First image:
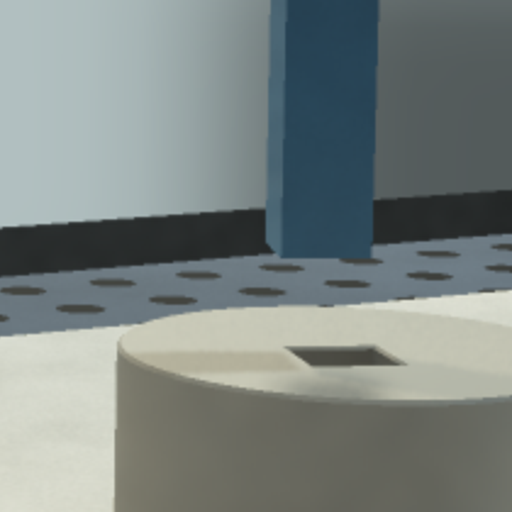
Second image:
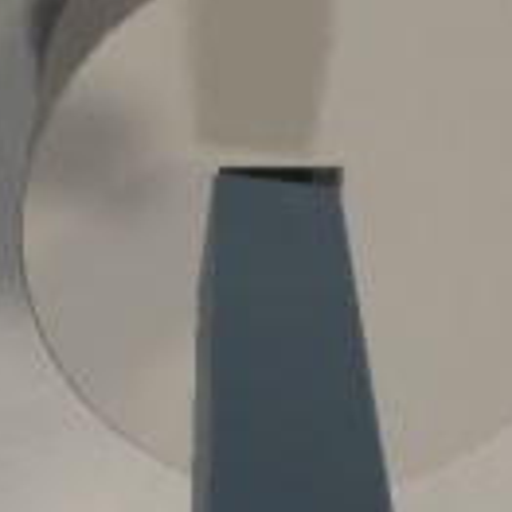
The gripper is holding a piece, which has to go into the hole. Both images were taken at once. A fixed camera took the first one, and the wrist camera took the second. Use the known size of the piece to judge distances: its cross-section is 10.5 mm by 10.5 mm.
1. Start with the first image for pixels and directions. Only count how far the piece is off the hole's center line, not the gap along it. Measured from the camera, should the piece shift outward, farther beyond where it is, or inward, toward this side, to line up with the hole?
Outward
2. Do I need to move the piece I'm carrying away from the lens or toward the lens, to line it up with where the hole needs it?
I need to move it away from the lens.
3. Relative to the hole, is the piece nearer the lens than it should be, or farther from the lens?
Nearer
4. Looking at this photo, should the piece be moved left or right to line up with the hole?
It should be moved right.
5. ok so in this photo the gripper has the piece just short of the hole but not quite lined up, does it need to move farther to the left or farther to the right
farther to the right
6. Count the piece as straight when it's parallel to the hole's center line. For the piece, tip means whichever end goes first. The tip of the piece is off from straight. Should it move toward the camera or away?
toward
